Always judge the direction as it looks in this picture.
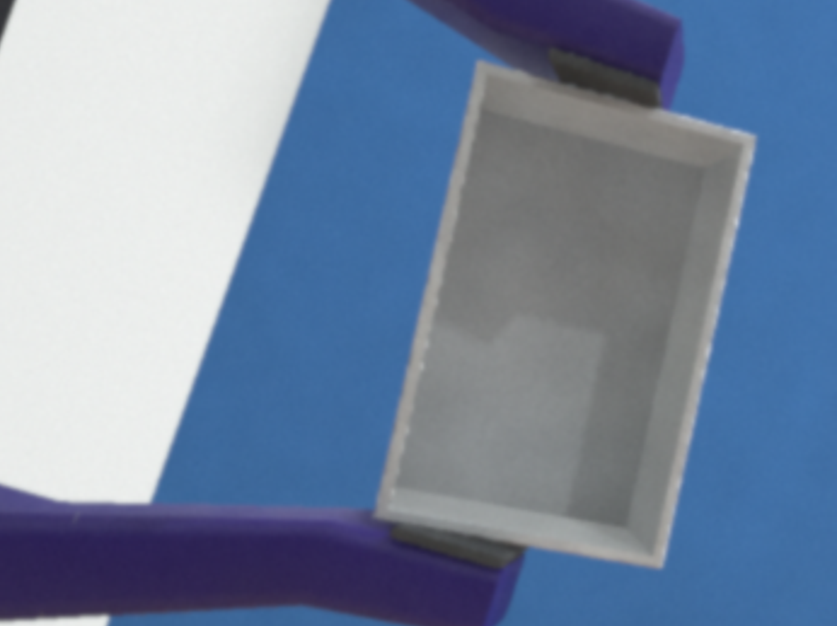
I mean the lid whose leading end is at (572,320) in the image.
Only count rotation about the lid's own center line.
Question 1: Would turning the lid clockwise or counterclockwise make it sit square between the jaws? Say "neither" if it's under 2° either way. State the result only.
clockwise
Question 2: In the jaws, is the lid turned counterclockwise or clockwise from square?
counterclockwise
